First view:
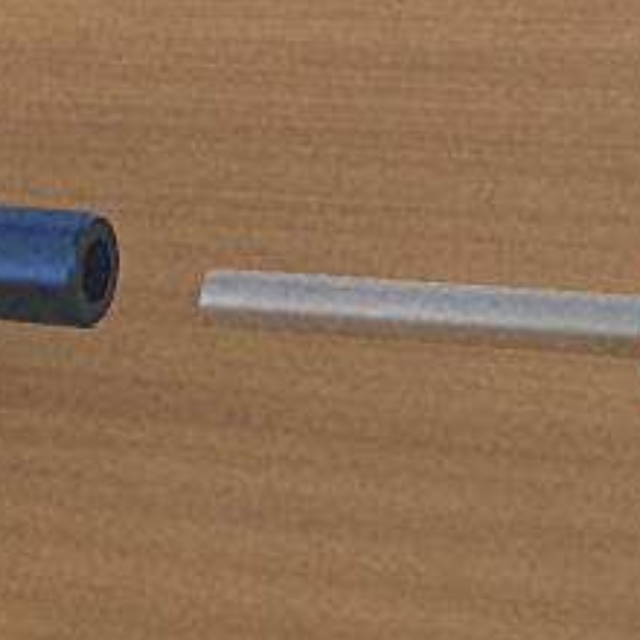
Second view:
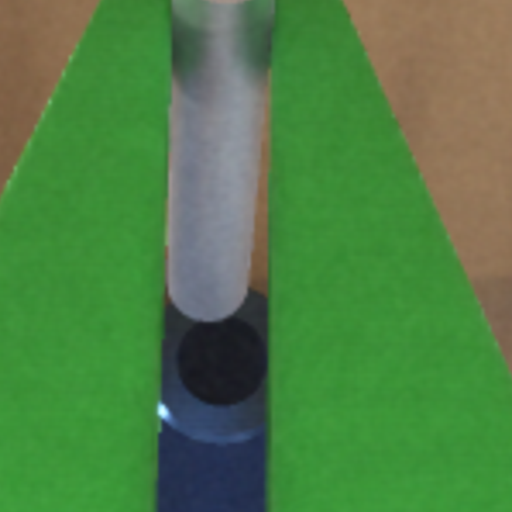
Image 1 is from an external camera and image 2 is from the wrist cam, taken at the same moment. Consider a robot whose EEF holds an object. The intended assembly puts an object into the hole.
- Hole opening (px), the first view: (96, 270)
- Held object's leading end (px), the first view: (211, 297)
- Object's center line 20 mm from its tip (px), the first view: (448, 314)
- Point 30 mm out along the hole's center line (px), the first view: (447, 300)
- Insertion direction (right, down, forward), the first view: [-0.87, -0.12, 0.48]
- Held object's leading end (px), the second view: (207, 280)
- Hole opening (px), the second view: (222, 360)
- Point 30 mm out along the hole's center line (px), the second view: (230, 198)
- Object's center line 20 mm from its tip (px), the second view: (214, 173)
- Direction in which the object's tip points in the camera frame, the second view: [-0.03, 0.49, 0.87]
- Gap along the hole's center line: 9.8 mm
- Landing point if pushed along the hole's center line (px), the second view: (206, 329)
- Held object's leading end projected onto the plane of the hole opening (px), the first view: (102, 287)

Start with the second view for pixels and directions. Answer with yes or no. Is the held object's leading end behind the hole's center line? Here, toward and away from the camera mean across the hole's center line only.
Yes

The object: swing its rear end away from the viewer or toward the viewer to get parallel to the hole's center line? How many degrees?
1° away

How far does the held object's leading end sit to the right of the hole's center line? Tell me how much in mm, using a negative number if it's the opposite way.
-1.0

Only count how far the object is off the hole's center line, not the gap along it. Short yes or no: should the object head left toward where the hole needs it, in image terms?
No
